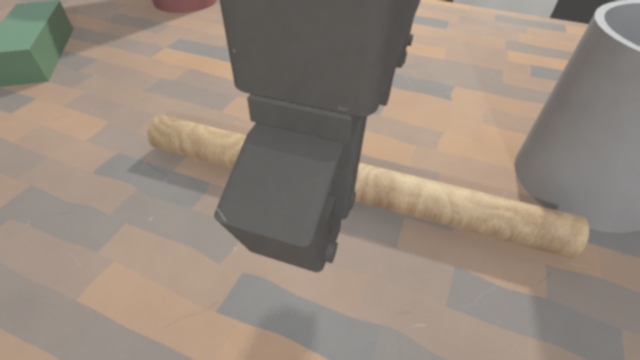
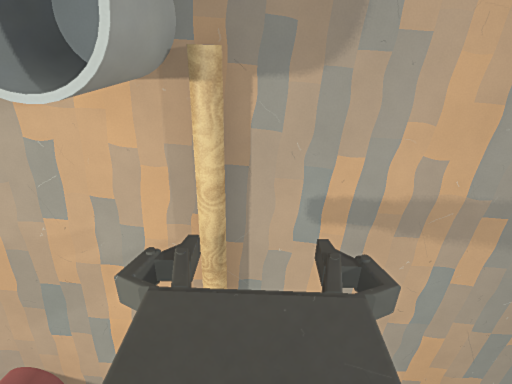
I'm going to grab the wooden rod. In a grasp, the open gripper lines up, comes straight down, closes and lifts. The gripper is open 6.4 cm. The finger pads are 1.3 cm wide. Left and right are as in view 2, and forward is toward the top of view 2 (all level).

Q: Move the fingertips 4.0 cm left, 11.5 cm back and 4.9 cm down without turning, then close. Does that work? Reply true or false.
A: true
